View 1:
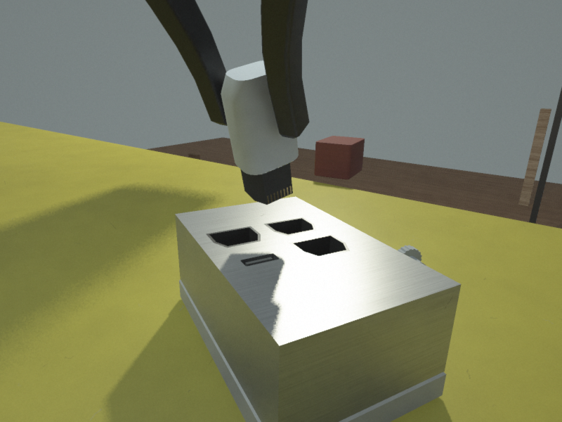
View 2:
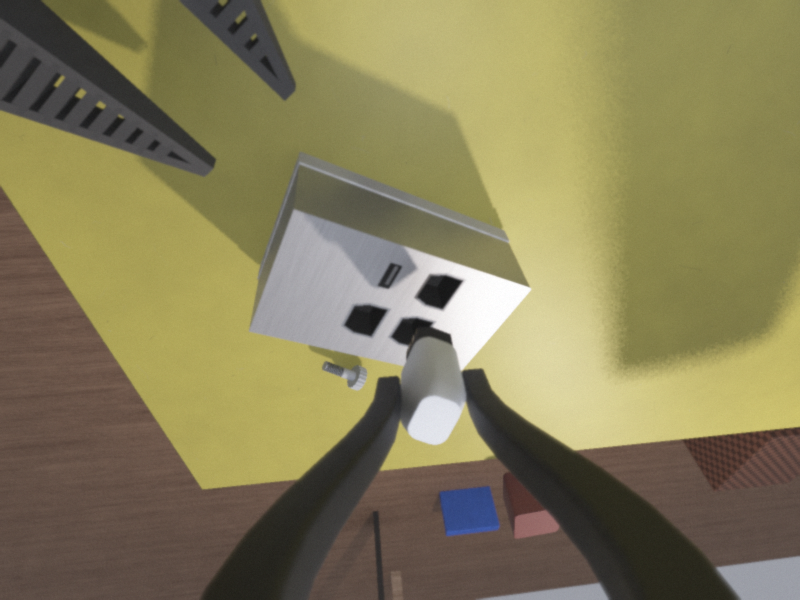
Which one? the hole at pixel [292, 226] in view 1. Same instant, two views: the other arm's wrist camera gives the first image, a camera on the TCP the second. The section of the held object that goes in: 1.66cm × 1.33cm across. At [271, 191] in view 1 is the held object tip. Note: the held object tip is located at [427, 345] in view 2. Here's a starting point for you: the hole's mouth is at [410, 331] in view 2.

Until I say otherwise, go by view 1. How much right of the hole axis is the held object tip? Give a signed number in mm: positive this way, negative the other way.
-8.9
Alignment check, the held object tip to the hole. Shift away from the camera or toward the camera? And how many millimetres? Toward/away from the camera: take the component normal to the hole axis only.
4.9 mm away
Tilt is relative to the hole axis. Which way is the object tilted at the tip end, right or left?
Right
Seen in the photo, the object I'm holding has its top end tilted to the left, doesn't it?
Yes
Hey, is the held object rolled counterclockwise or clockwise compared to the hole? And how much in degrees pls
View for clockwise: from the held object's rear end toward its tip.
3° counterclockwise
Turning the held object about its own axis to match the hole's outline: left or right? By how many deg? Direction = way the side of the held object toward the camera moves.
3° left
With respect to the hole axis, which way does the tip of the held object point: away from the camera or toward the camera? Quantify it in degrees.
20° away
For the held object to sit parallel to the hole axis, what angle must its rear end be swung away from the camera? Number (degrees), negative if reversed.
20
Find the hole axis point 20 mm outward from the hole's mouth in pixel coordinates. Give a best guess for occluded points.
[293, 179]
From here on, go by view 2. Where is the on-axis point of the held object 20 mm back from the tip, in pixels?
[429, 372]
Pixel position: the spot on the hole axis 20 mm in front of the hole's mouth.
[416, 367]
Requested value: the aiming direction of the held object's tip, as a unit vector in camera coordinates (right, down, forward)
[0.00, -0.39, 0.92]
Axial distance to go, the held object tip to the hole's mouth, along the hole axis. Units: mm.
16.5 mm
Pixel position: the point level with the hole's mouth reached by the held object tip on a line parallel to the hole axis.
[421, 316]
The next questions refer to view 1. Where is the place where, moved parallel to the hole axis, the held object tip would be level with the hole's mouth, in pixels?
[271, 230]
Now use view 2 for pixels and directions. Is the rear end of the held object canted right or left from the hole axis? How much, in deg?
3° left
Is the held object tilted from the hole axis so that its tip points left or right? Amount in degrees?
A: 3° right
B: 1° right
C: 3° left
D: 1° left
A
